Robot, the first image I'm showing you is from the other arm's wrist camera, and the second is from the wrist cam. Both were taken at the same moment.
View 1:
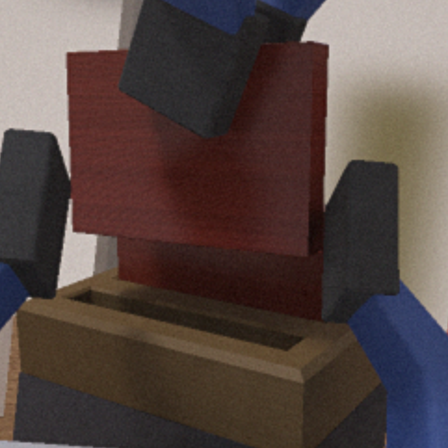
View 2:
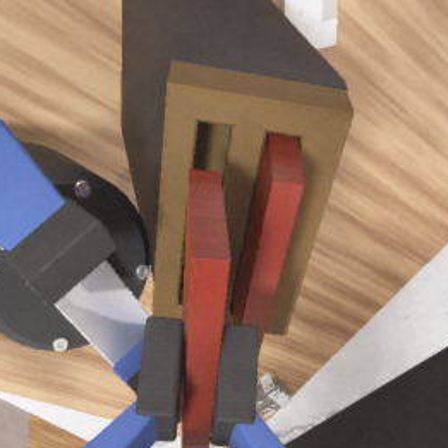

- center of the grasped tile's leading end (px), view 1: x=188, y=241
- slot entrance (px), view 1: x=176, y=314
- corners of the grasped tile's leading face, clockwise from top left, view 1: x=72, y=232, x=93, y=228, x=322, y=251, x=307, y=257
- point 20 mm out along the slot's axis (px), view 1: x=174, y=219
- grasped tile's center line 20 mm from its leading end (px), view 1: x=188, y=138
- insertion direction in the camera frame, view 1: [0.01, 0.96, 0.28]
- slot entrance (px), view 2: x=201, y=228
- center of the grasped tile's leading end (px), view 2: x=197, y=273
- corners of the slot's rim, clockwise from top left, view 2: x=197, y=122, x=232, y=127, x=204, y=309, x=177, y=306
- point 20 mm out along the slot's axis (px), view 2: x=197, y=271
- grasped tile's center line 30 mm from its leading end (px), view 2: x=200, y=349
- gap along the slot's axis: 0.0159 m
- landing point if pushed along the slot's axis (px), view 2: x=200, y=239
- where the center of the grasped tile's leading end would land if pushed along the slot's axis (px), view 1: x=190, y=317
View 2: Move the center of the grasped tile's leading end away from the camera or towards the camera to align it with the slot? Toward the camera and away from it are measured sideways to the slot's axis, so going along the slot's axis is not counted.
towards
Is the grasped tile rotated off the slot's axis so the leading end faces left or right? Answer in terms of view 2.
left
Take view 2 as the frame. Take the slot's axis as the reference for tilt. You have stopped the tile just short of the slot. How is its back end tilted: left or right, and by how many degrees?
Right, 4°
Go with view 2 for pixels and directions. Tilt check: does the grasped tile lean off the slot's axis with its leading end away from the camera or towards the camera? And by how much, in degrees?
away, 2°
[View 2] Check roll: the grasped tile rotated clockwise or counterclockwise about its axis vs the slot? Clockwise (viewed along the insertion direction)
counterclockwise
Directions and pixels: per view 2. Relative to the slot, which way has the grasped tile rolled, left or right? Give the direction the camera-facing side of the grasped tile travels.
left
